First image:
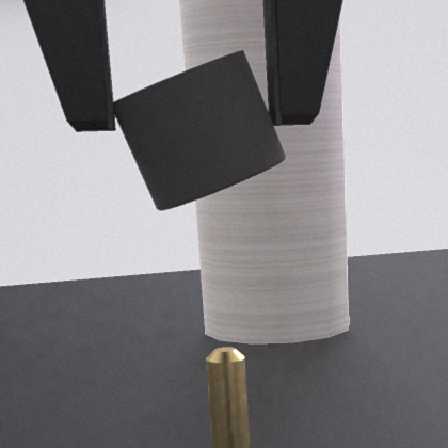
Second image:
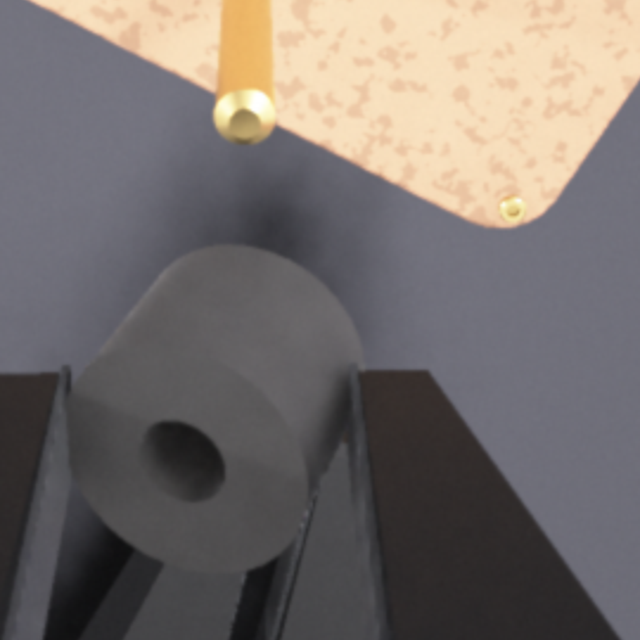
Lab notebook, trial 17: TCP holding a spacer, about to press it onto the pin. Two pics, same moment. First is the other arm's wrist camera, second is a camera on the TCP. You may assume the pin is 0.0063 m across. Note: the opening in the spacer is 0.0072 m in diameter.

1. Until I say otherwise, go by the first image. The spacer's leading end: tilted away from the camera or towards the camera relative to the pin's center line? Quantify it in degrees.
away, 1°
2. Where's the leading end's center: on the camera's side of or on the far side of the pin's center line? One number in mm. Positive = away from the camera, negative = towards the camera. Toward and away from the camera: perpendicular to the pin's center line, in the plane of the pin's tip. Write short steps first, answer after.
The first image: leading end at [222, 184], pin at [224, 349]
The second image: leading end at [252, 349], pin at [244, 123]
Let g be the gap along the axis, d the offset away from the first image's camera, and s the offset to the right in the first image
s ≈ 1.2 mm
In the first image it looks 24.0 mm out along the axis: 0.98 g + 0.22 d = 24.0
In the second image it looks 19.4 mm out along the axis: 0.42 g - 0.91 d + 0.03 s = 19.4
Solving: g = 26.5 mm, d = -9.0 mm
=> -9.0
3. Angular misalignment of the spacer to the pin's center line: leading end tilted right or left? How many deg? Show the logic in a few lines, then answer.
Leading end at [222, 184]
10 mm back along its center line: [194, 118]
If it were straight, that would be at [217, 113]
The difference has a component of 23.7 px left
At about 7.05 px/mm, that's 23.7 / 7.05 = 3.4 mm
Its tail end leans asin(3.4 / 10) = 20° that way, so its leading end points right
=> right, 20°
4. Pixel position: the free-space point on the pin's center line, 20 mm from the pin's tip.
[216, 224]
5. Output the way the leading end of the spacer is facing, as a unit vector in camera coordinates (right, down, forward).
[0.36, 0.89, 0.29]
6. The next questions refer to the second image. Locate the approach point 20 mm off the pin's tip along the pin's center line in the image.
[243, 219]
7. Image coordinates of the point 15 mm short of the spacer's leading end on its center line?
[186, 453]
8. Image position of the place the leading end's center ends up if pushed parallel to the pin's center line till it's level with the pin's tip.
[252, 202]
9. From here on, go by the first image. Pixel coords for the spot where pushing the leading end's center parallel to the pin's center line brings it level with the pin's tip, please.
[233, 361]
